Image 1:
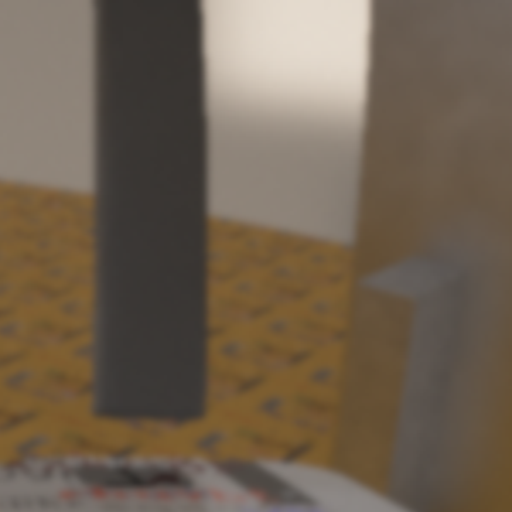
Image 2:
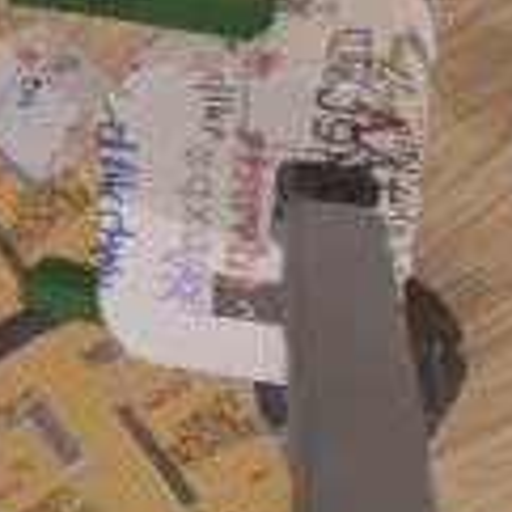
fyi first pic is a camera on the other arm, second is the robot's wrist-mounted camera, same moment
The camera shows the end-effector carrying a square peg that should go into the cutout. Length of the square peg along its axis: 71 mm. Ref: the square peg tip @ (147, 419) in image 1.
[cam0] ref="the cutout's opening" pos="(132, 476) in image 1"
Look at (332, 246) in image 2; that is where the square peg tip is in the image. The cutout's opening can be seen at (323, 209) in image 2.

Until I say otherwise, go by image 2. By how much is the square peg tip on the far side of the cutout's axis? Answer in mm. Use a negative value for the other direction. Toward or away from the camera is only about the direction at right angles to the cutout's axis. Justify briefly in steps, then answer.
Image 2: tip at (332, 246), cutout at (323, 209)
Image 1: tip at (147, 419), cutout at (132, 476)
Let g be the gap along the axis, d the offset away from image 2's camera, and s the offset to the right in image 2
s ≈ 2.0 mm
In image 2 it looks 3.5 mm out along the axis: 0.43 g + 0.9 d - 0.01 s = 3.5
In image 1 it looks 5.7 mm out along the axis: 0.98 g + 0.01 d + 0.19 s = 5.7
Solving: g = 5.4 mm, d = 1.3 mm
Answer: +1.3

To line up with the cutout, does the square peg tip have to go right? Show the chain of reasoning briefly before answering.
Tip at (332, 246), cutout at (323, 209)
Gap along the axis ≈ 5.4 mm
Pushed straight in, it lands at (338, 224)
Its miss has a component of 18.0 px right
Scale that way ≈ 9.18 px/mm
Offset = 18.0 / 9.18 = 2.0 mm
Answer: no

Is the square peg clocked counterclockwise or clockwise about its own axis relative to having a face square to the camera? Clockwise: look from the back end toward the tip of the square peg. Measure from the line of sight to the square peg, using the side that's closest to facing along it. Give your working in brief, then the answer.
Across its tip, its midline runs from (289, 242) to (376, 250)
Square to the camera, that would run from (289, 250) to (376, 241)
So it's rolled about 13° clockwise
Answer: clockwise

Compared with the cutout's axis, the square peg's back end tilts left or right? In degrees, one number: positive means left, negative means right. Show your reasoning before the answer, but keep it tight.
Tip at (332, 246)
30 mm back along its center line: (351, 409)
If it were straight, that would be at (294, 397)
The difference has a component of 57.8 px right
At about 11.51 px/mm, that's 57.8 / 11.51 = 5.0 mm
Its back end leans asin(5.0 / 30) = 10° that way, so its tip points left
Answer: -10

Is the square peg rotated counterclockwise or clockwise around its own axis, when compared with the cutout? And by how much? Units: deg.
clockwise, 1 deg

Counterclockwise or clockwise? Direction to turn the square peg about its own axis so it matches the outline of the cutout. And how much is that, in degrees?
counterclockwise, 1 deg

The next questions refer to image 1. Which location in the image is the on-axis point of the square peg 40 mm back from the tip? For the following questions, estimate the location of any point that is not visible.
(147, 34)

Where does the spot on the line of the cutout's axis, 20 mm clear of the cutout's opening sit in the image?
(139, 269)

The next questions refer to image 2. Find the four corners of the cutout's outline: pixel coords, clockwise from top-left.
(275, 155), (379, 169), (369, 262), (269, 247)

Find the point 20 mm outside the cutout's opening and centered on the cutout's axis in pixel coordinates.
(299, 294)

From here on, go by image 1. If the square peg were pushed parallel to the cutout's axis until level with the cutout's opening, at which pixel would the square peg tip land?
(145, 473)

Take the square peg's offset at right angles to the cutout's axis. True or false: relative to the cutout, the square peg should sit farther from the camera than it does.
False

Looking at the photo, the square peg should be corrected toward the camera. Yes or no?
Yes
